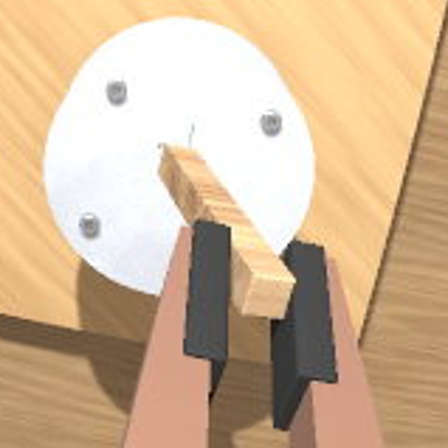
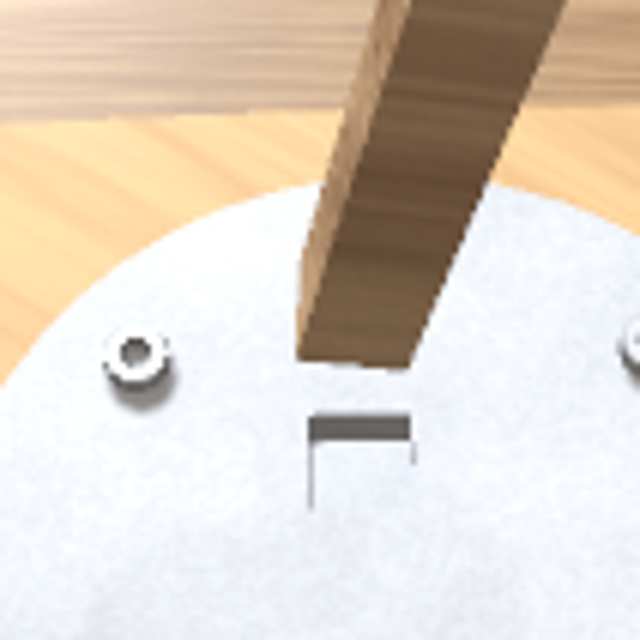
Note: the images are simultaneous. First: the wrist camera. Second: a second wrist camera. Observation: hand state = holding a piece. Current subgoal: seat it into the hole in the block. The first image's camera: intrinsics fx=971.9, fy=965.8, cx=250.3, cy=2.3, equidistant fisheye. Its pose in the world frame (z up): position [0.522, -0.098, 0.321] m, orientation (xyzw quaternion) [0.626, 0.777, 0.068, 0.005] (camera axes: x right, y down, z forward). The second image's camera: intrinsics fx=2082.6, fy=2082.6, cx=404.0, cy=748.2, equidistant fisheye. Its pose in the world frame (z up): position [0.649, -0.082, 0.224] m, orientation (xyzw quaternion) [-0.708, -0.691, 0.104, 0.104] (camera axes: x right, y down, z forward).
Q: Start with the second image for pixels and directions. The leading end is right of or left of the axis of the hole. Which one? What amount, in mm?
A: 0 mm
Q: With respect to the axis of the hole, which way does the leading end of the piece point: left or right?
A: Left
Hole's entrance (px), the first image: (175, 136)
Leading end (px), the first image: (176, 160)
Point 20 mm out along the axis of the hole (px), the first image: (176, 157)
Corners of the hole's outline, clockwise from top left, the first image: (163, 118), (194, 125), (187, 154), (157, 148)
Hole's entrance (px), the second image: (360, 460)
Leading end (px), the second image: (352, 319)
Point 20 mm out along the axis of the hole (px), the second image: (353, 336)
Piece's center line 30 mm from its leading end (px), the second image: (447, 55)
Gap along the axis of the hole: 22 mm
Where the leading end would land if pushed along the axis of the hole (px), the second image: (360, 460)
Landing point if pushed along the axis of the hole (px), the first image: (175, 136)
